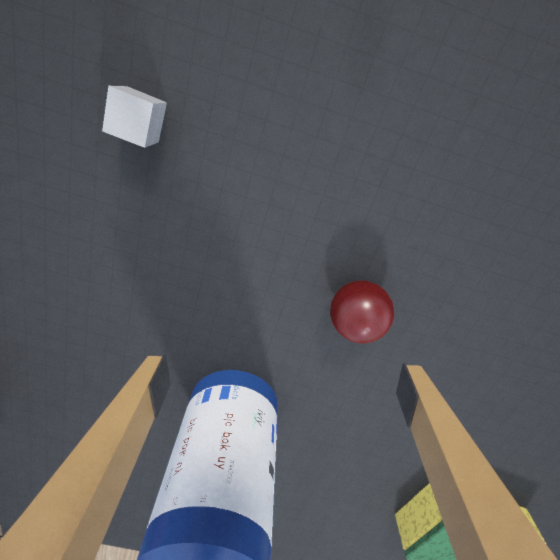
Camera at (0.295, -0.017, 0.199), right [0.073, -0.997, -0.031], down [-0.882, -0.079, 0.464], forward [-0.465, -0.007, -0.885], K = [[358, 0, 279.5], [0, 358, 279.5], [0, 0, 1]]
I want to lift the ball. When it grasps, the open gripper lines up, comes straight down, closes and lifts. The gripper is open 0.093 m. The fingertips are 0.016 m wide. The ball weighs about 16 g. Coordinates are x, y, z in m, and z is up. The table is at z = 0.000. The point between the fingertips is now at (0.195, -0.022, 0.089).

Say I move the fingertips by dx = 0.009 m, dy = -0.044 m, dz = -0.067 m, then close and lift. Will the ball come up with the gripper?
No
